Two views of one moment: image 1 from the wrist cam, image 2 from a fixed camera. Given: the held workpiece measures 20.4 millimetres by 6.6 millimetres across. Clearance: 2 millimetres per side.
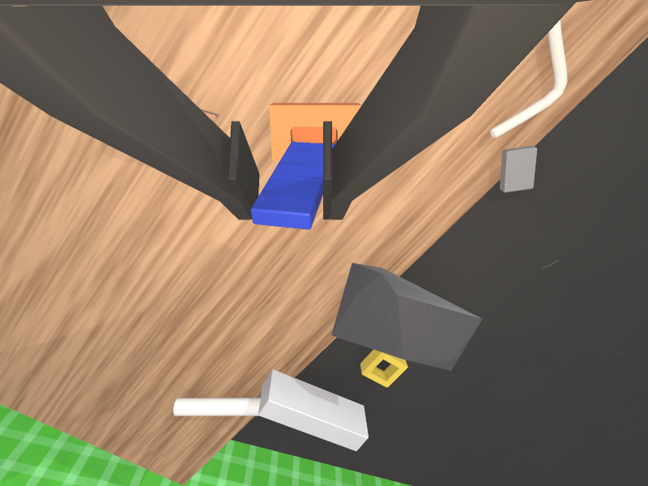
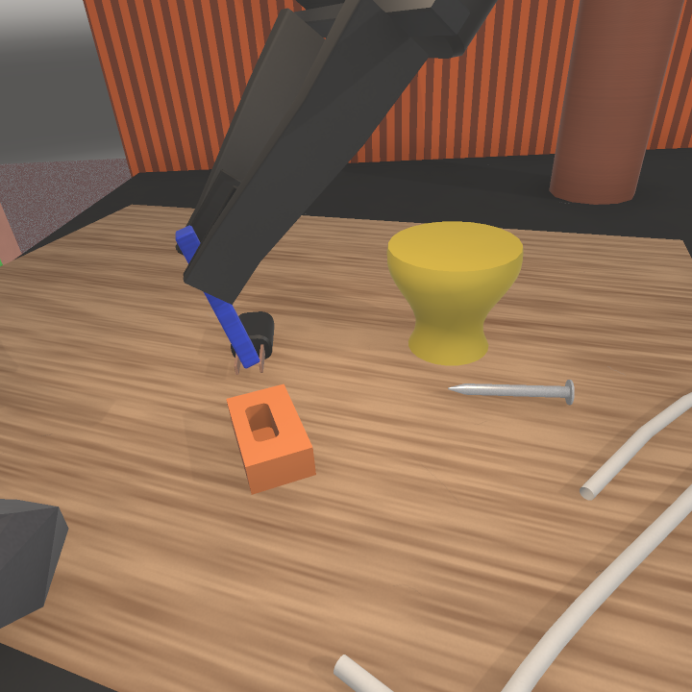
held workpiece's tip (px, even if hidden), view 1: (313, 149)
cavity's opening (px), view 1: (314, 137)
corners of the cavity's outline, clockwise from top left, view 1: (290, 126), (337, 126), (337, 147), (290, 147)
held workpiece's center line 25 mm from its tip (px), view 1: (300, 177)
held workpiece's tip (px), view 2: (249, 357)
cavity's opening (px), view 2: (261, 421)
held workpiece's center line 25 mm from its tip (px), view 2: (220, 301)
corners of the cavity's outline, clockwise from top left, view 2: (244, 408), (267, 402), (280, 436), (255, 443)
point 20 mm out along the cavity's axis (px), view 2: (254, 384)
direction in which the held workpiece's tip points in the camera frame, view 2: [0.36, 0.84, 0.41]
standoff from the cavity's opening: 33 mm
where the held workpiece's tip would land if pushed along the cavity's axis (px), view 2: (261, 421)
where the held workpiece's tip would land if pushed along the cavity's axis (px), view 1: (313, 137)
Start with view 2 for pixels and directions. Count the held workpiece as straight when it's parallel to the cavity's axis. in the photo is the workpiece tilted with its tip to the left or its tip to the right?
right
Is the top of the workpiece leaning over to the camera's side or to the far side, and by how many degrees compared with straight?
To the far side, 11 degrees.
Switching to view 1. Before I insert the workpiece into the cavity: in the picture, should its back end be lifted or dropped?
Lifted
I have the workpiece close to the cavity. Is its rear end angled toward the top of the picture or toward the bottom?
Bottom
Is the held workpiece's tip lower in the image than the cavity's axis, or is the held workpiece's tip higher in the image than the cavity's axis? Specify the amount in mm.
0 mm
